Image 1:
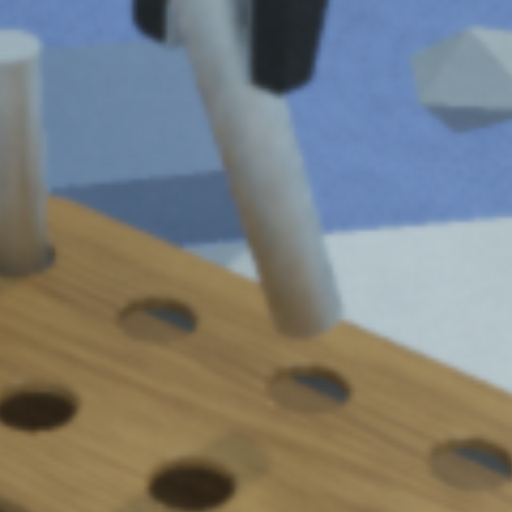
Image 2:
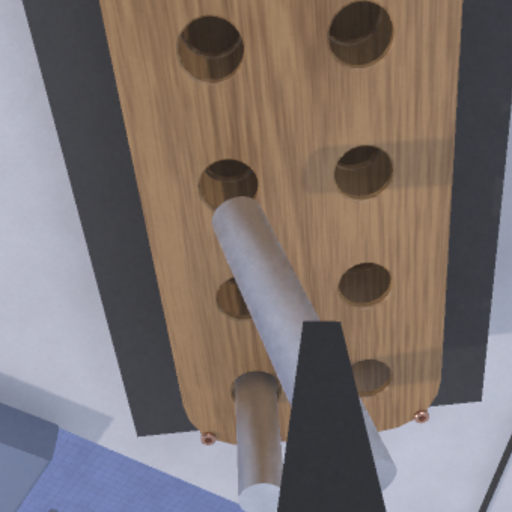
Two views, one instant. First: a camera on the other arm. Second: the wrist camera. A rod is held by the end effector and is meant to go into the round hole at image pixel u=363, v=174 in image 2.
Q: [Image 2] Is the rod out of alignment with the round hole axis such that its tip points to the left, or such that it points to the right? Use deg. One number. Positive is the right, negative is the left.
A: -13.2
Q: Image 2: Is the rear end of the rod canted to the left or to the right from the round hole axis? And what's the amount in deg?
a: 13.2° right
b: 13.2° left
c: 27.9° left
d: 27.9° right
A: a
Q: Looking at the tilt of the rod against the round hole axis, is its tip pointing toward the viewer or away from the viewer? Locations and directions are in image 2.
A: toward
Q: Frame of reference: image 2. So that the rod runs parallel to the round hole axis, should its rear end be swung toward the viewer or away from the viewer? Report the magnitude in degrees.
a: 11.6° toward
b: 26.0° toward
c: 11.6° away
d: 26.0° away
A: a
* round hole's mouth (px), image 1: (191, 481)
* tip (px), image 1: (308, 314)
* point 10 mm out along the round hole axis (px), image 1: (192, 430)
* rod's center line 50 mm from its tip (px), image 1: (228, 50)
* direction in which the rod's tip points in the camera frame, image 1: [0.23, 0.64, 0.73]
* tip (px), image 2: (237, 218)
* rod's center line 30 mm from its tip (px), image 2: (280, 308)
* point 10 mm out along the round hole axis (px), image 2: (370, 193)
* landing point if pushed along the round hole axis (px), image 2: (236, 186)
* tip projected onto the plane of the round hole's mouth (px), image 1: (302, 392)
